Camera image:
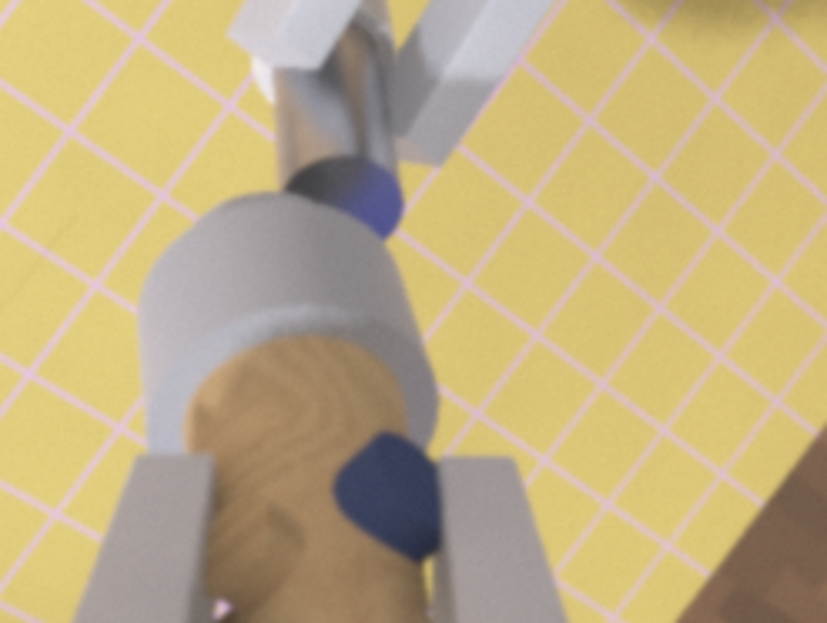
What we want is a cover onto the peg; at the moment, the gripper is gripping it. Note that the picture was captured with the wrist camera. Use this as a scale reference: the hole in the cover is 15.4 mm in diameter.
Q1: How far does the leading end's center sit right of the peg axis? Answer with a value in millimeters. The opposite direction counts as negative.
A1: -9.1

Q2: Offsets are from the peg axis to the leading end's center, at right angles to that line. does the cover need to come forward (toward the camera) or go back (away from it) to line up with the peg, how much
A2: forward, 1.3 mm

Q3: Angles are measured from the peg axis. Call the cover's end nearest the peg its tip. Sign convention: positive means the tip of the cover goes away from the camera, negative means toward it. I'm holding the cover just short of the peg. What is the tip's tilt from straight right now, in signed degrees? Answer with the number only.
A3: 2

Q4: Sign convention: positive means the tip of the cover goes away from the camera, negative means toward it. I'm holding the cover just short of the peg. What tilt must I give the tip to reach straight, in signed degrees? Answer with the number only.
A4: -2

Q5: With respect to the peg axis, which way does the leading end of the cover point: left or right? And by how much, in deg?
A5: 6° left

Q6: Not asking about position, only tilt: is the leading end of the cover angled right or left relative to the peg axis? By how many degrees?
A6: 6° left
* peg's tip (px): (341, 207)
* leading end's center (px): (262, 261)
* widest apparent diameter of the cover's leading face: 169 px
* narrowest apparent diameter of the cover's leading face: 137 px
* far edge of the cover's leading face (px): (269, 327)
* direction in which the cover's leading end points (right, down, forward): [-0.20, -0.57, 0.79]

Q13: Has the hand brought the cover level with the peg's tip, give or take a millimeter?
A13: no
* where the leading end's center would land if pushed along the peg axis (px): (261, 222)
